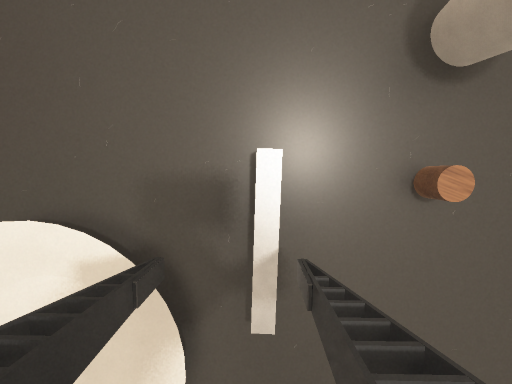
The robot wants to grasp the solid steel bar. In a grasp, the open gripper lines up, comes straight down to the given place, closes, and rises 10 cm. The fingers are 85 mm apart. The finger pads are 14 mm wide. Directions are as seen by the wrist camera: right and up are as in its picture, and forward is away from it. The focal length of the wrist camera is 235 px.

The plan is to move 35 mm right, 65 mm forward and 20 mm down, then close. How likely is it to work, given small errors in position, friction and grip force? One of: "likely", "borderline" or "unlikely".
likely

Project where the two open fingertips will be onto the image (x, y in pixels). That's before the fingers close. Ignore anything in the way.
(230, 266) and (323, 267)
